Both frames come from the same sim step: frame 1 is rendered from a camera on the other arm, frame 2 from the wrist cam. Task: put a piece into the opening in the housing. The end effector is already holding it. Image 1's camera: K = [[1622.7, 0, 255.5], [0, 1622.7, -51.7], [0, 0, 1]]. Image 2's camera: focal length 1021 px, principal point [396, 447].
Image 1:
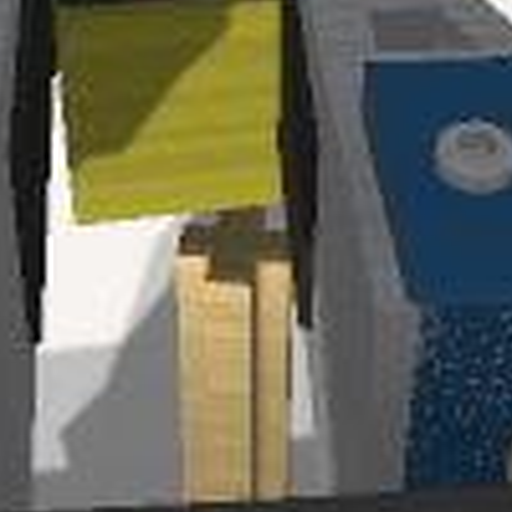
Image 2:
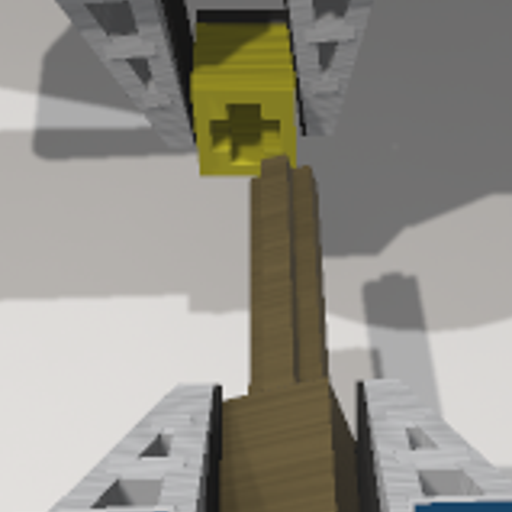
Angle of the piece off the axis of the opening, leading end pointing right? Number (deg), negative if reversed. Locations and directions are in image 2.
0
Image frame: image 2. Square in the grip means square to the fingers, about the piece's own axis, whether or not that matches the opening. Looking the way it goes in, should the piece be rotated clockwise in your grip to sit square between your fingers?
Yes
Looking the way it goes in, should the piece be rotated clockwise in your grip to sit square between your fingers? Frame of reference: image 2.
Yes
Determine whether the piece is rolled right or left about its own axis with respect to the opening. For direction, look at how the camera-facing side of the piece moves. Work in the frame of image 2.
Left
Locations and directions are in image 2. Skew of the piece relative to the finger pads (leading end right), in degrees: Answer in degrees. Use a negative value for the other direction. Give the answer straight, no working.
0
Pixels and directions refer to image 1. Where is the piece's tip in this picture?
[235, 238]
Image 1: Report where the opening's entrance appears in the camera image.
[164, 147]
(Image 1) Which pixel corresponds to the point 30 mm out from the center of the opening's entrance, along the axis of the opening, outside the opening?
[174, 405]
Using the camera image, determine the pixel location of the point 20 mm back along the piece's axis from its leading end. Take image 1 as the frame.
[236, 401]
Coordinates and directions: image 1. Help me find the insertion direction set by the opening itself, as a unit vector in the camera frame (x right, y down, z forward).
[0.00, -0.83, -0.56]
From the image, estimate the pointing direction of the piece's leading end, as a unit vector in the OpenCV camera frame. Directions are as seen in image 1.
[0.00, -0.83, -0.56]
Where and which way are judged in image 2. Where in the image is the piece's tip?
[283, 180]
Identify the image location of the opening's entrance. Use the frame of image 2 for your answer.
[245, 135]
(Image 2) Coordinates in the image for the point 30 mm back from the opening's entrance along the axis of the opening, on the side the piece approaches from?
[245, 265]
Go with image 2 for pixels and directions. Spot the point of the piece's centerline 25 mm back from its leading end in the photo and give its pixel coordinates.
[287, 296]
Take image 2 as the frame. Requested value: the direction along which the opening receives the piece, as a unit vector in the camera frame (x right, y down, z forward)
[-0.09, -0.78, 0.62]
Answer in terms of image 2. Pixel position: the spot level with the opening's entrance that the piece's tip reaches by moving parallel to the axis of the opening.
[282, 136]
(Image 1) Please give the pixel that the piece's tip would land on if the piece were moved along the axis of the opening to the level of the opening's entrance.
[234, 137]
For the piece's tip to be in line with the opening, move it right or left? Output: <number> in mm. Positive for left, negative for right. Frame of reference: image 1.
6
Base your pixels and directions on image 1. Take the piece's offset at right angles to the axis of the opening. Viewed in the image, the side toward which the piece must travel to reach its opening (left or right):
Left
